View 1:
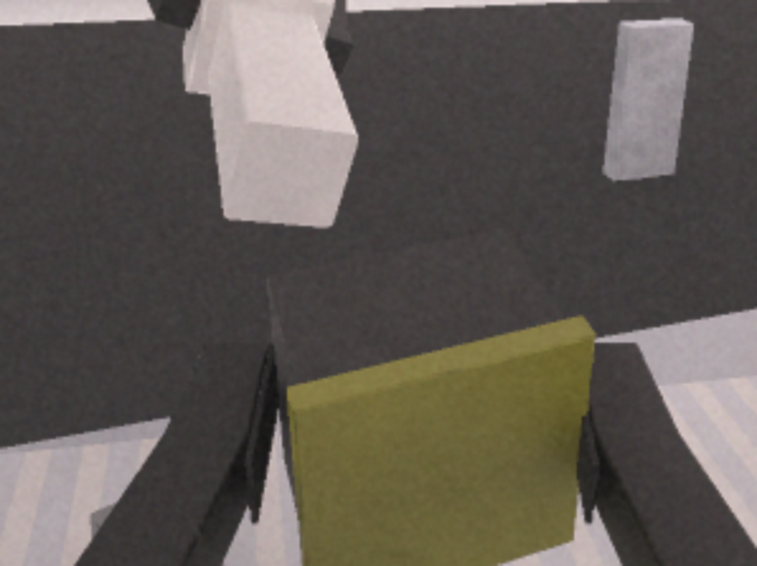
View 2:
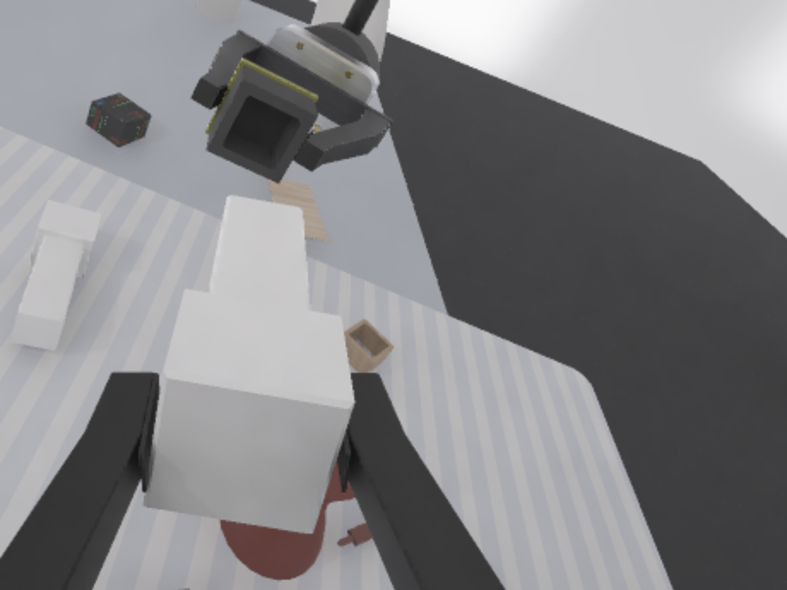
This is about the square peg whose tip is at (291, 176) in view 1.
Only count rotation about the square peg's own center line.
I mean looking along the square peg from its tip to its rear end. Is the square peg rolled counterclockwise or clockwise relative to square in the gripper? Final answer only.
Counterclockwise
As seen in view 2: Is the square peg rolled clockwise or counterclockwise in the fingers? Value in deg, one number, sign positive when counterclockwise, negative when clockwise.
-10
